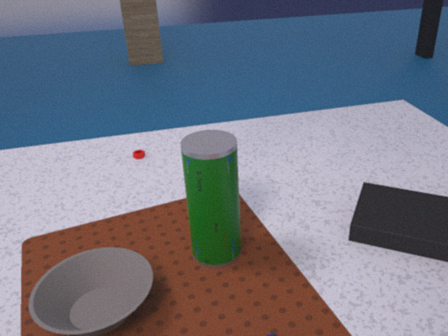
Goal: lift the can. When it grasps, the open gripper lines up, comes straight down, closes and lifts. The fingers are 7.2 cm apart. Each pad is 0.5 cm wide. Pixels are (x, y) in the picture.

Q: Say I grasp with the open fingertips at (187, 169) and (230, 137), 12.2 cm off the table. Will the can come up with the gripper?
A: Yes.
